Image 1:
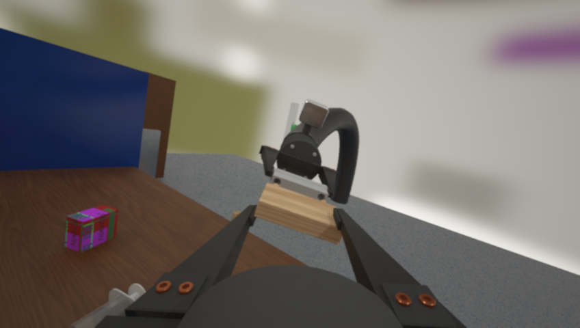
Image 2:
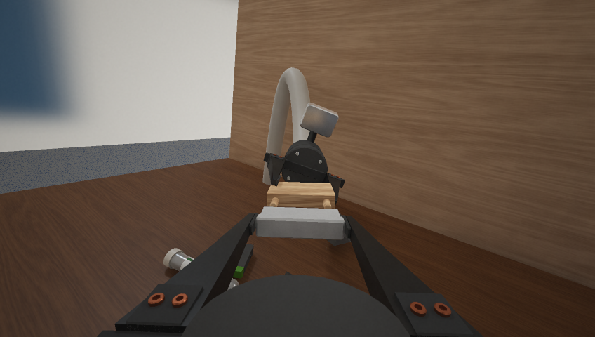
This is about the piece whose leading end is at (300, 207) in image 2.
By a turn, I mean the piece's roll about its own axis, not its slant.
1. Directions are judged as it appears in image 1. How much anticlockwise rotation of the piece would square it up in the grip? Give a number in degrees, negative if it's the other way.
18.0

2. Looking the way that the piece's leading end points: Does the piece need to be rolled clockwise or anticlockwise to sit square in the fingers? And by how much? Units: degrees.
18.0 degrees anticlockwise

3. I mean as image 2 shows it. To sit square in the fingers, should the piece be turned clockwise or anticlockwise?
clockwise

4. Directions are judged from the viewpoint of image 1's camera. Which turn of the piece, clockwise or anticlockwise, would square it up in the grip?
anticlockwise
